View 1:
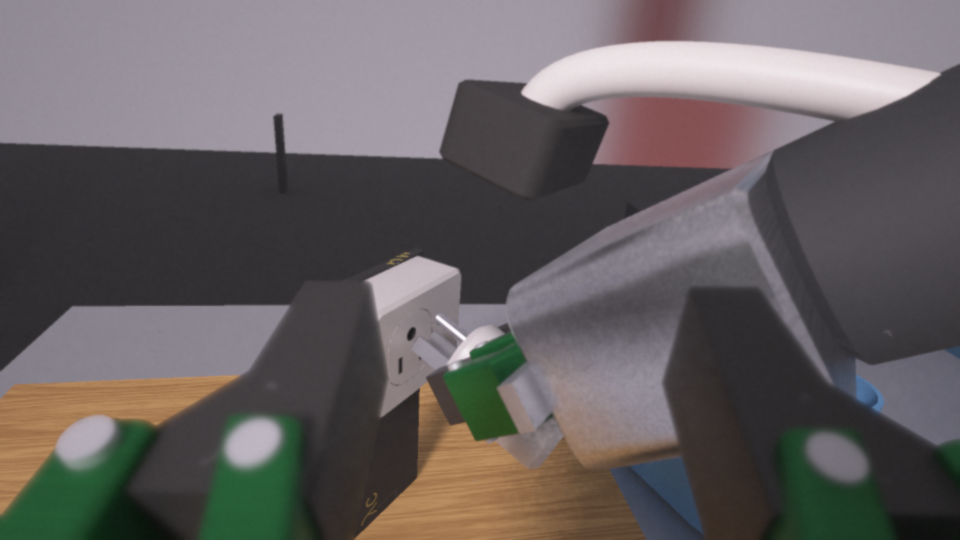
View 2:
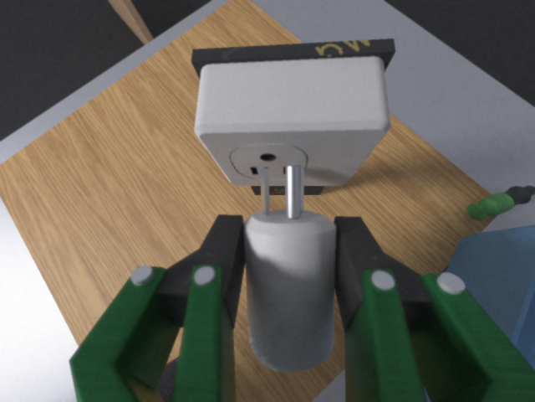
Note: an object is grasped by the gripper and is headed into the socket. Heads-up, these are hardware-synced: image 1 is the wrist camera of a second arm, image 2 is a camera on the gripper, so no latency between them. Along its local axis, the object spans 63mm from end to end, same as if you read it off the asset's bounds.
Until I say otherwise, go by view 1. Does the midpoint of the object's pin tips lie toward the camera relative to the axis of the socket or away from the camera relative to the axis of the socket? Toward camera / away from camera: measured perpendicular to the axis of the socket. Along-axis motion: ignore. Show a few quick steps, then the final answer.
View 1: tip at (429, 328), socket at (411, 347)
View 2: tip at (286, 166), socket at (269, 165)
Let g be the gap along the axis, d the offset away from view 1's camera, and s the offset downward in view 1
s ≈ -9.2 mm
In view 1 it looks 3.6 mm out along the axis: 0.85 g + 0.52 d + 0.01 s = 3.6
In view 2 it looks 5.7 mm across the axis (right is positive): 0.85 d - 0.53 s = 5.7
Solving: g = 3.8 mm, d = 1.0 mm
So: away
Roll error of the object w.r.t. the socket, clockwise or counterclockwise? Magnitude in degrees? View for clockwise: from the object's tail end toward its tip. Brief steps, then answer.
Across its tip, its midline runs from (418, 345) to (440, 311)
Matched to the socket, that would run from (422, 342) to (436, 313)
So it's rolled about 20° clockwise
So: clockwise, 20°
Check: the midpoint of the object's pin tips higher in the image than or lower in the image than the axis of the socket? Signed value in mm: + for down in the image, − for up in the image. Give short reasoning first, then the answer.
Tip at (429, 328), socket at (411, 347)
Gap along the axis ≈ 3.8 mm
Pushed straight in, it lands at (421, 325)
Its miss has a component of 24.0 px up in the image
Scale that way ≈ 2.61 px/mm
Offset = 24.0 / 2.61 = 9.2 mm
So: -9.2
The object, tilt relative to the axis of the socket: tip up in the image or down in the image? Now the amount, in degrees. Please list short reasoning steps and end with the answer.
Tip at (429, 328)
50 mm back along its center line: (532, 412)
If it were straight, that would be at (545, 374)
The difference has a component of 40.9 px down in the image
At about 2.86 px/mm, that's 40.9 / 2.86 = 14.3 mm
Its tail end leans asin(14.3 / 50) = 17° that way, so its tip points up in the image
So: up, 17°
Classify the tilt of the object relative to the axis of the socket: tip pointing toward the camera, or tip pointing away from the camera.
toward
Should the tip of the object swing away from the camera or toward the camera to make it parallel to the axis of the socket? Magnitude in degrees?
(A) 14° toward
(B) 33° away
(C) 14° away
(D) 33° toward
C
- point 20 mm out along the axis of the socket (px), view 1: (453, 365)
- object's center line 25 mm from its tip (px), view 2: (287, 239)
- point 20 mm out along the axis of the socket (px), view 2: (268, 218)
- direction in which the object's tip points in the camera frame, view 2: [-0.02, -0.99, -0.14]
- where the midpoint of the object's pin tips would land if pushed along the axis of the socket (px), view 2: (286, 156)
